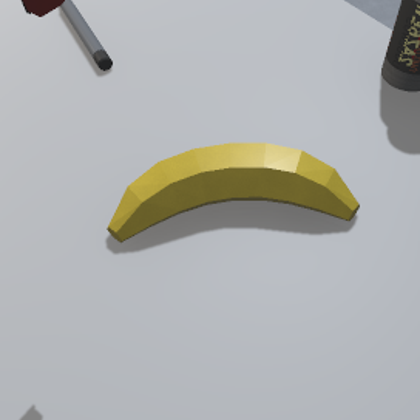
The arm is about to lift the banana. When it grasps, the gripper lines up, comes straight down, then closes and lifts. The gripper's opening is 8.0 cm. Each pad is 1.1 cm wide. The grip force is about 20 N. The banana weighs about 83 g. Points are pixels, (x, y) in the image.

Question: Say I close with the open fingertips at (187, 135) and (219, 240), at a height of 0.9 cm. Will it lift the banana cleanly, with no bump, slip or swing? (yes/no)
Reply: yes
